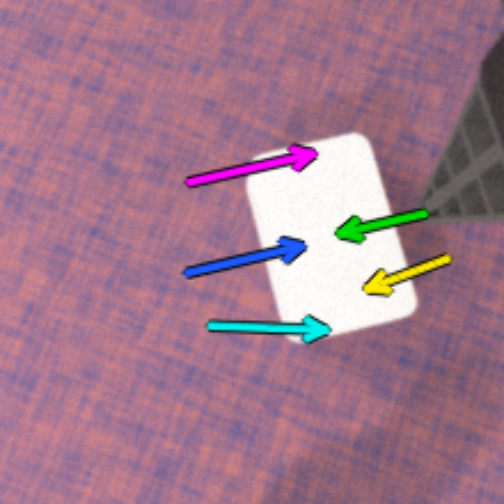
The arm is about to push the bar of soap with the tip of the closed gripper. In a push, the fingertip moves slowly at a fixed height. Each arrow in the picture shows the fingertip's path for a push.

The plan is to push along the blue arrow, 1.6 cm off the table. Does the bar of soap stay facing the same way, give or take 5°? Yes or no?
Yes
